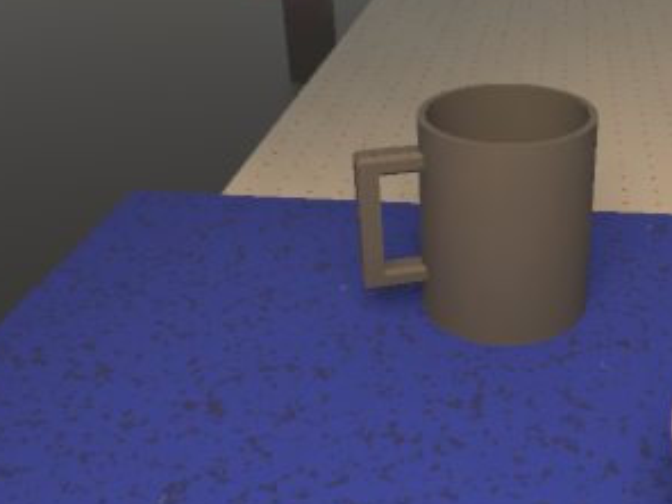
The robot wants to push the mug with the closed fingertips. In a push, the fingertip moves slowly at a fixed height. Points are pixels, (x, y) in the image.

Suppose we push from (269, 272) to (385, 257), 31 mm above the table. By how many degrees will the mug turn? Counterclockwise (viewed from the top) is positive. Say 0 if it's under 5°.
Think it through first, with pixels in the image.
In the image, it goes mostly right.
The center of mass is at (492, 225). Projected to the push's height, it's at (492, 243).
The push's line passes through the center of mass.
Pushing right, through the center of mass, slides it with almost no turn.
Answer: 0
